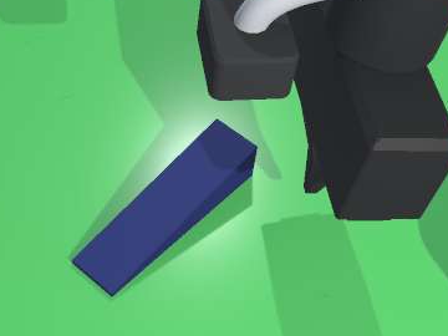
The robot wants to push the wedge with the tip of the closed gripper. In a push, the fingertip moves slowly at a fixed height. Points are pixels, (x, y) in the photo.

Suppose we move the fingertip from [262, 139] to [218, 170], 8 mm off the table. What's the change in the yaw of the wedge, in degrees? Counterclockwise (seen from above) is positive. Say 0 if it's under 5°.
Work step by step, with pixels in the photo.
In the photo, it goes mostly left.
The center of mass is at [185, 192].
The push's line passes through the center of mass.
Pushing left, through the center of mass, slides it with almost no turn.
Answer: 0
